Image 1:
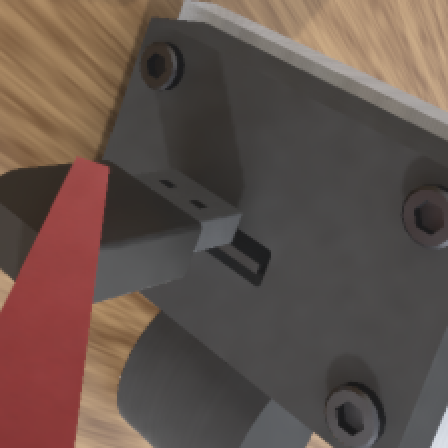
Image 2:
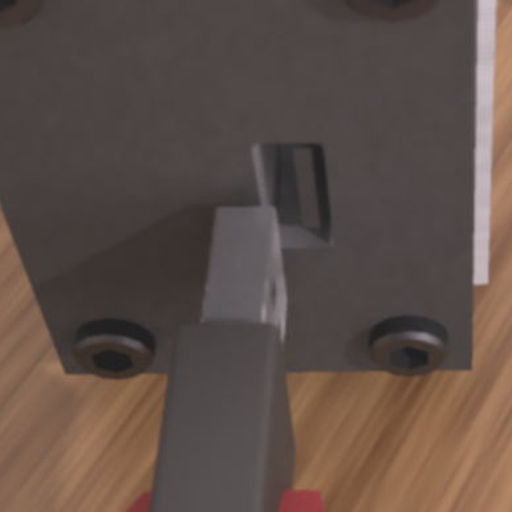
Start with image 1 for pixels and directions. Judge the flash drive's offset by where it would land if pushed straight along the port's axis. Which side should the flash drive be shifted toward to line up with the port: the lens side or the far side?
the lens side
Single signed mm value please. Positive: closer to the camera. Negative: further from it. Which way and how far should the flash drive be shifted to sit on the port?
1.5
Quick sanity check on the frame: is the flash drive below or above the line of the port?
Above
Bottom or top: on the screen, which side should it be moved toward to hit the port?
bottom
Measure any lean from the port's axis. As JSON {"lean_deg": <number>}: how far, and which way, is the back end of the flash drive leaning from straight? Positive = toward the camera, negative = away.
{"lean_deg": 2}
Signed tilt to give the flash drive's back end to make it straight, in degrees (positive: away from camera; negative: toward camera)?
+2°
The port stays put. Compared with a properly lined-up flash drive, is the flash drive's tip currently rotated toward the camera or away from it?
The tip is rotated 2° away from the camera.
